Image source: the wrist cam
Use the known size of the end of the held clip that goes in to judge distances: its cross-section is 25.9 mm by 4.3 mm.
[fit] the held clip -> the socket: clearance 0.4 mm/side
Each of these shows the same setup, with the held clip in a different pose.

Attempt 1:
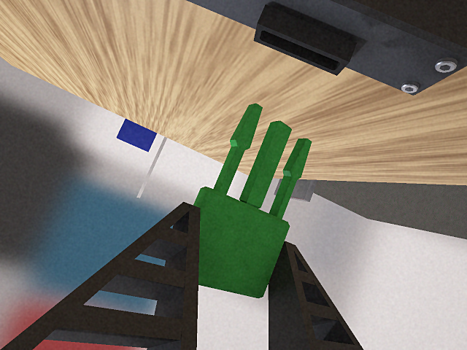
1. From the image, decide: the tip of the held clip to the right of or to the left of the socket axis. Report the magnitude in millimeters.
4 mm right
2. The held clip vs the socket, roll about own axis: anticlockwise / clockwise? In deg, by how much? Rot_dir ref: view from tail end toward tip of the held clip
28° clockwise
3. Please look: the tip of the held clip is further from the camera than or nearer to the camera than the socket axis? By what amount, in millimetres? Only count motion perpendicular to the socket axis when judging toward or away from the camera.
2 mm nearer
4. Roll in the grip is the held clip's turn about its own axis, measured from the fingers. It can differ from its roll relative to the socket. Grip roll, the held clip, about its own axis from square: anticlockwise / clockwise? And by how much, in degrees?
0°
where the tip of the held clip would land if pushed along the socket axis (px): (311, 50)
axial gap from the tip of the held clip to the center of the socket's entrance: 25 mm

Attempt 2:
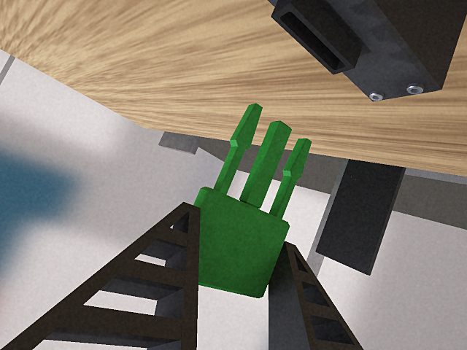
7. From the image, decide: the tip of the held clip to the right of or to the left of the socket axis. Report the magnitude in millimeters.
0 mm
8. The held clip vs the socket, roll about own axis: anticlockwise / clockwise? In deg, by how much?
0°
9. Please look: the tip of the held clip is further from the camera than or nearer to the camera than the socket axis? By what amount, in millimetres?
0 mm
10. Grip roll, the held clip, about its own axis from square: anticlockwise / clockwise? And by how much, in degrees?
0°
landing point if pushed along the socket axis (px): (314, 43)
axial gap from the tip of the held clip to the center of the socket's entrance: 28 mm

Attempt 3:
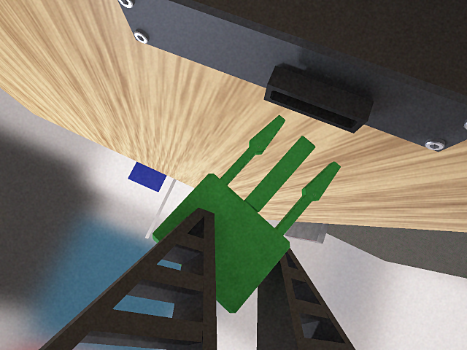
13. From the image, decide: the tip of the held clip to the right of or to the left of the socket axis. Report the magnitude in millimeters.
2 mm right
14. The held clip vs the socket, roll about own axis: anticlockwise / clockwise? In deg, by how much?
3° clockwise
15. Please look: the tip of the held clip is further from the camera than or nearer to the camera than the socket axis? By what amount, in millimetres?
1 mm further
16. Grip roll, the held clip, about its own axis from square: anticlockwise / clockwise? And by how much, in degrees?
33° anticlockwise
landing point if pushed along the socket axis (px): (317, 114)
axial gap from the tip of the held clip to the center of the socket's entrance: 10 mm

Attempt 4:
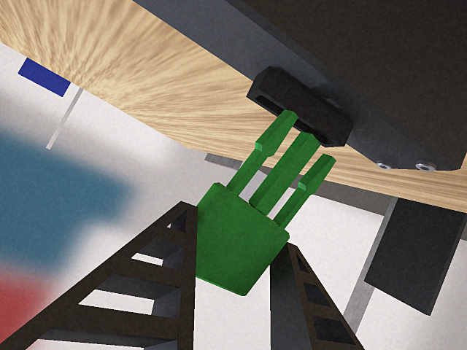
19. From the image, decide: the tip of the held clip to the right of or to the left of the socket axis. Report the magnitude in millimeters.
6 mm right
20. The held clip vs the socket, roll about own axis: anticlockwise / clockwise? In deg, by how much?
14° clockwise
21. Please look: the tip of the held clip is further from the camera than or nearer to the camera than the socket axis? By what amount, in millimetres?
1 mm further
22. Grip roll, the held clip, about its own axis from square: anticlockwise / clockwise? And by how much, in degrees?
3° clockwise
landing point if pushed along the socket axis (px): (314, 131)
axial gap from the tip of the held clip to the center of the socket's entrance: 2 mm

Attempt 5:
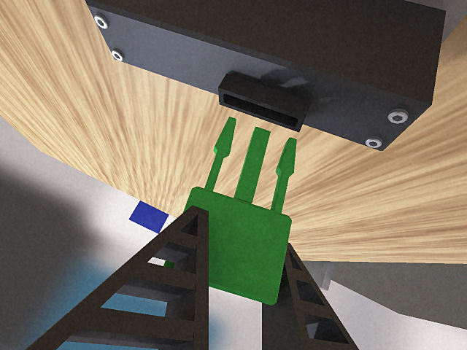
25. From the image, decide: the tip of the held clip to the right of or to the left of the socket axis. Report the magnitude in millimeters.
4 mm right
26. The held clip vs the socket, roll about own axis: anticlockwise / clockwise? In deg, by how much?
10° clockwise
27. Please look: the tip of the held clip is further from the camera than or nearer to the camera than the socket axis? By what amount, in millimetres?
0 mm
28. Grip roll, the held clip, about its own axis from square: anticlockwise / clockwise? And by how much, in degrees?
26° anticlockwise
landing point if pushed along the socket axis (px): (268, 115)
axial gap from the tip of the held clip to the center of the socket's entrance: 7 mm
